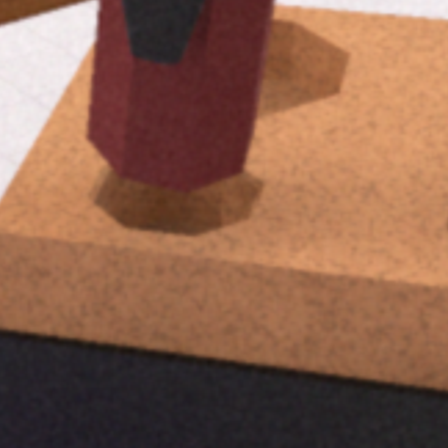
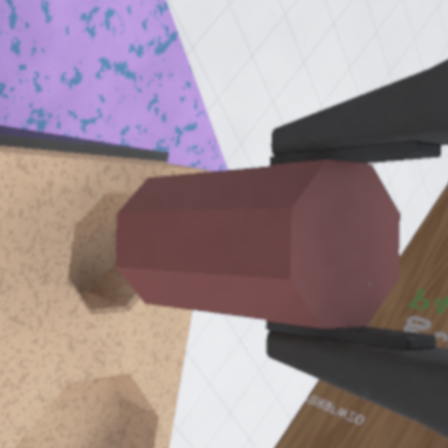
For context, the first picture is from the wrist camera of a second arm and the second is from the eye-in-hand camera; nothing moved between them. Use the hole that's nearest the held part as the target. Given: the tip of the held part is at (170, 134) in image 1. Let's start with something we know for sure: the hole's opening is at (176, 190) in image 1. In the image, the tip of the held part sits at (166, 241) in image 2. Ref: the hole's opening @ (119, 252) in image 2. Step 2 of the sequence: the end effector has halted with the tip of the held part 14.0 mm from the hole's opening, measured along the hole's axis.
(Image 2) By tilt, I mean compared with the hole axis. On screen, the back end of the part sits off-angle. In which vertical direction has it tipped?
Up

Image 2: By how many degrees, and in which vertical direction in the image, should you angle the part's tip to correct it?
9° up

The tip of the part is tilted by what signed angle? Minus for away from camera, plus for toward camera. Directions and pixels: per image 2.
-10°

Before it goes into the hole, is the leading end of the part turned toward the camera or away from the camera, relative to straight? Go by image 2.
away

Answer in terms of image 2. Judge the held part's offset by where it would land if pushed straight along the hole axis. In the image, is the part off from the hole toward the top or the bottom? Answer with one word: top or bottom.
top

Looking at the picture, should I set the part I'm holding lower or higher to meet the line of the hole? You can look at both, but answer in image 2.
lower
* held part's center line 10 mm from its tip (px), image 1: (176, 89)
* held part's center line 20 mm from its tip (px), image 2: (233, 242)
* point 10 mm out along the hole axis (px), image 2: (150, 262)
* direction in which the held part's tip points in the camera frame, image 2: [-0.51, -0.03, 0.86]
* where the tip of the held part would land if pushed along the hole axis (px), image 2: (122, 228)
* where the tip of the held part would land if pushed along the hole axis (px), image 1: (170, 206)

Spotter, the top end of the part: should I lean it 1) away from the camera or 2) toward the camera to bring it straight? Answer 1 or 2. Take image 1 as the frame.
1
